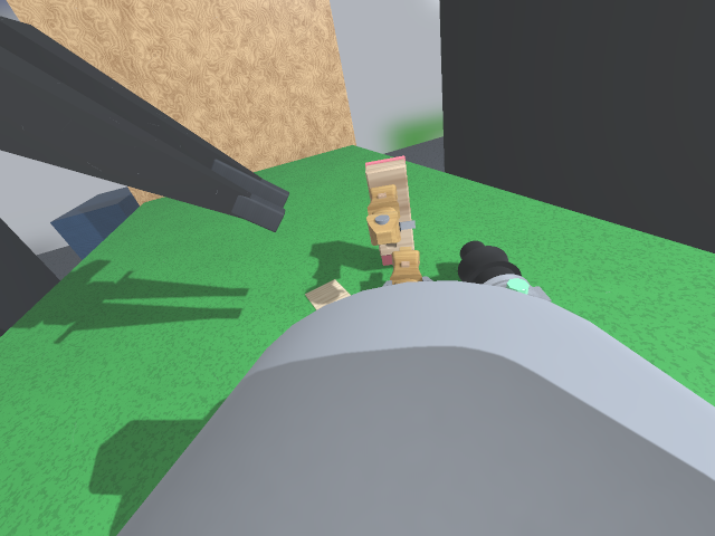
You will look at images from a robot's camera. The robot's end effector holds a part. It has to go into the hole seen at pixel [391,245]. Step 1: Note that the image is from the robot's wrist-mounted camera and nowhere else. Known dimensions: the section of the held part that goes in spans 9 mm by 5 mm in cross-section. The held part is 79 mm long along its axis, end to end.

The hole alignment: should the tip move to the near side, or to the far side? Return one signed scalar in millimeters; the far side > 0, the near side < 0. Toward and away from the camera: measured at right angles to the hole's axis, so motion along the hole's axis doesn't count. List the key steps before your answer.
Tip at [405, 249], hole at [391, 245]
Gap along the axis ≈ 10.1 mm
Pushed straight in, it lands at [404, 243]
Its miss has a component of 0.8 px to the near side
Scale that way ≈ 1.1 px/mm
Offset = 0.8 / 1.1 = 0.7 mm
Answer: +0.7
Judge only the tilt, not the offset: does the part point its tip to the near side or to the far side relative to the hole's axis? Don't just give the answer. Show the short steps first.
If it were straight, the part would be seen about 31° from end-on
It's seen about 27° from end-on
Its rear end leans 31 - 27 = 4° to the near side, so its tip points to the far side
Answer: Far side
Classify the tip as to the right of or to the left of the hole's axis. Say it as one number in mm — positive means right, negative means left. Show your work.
Tip at [405, 249], hole at [391, 245]
Gap along the axis ≈ 10.1 mm
Pushed straight in, it lands at [404, 243]
Its miss has a component of 13.5 px right
Scale that way ≈ 1.27 px/mm
Offset = 13.5 / 1.27 = 10.6 mm
Answer: +10.6
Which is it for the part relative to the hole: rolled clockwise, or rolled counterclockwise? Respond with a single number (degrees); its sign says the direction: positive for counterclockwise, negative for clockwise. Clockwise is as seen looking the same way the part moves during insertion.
-3
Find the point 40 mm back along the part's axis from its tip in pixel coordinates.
[406, 278]
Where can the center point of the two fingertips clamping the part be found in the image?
[407, 281]
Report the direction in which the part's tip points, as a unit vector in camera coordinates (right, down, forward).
[0.13, -0.49, 0.86]
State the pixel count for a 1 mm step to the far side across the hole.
1.1
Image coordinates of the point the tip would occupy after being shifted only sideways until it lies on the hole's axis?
[391, 251]
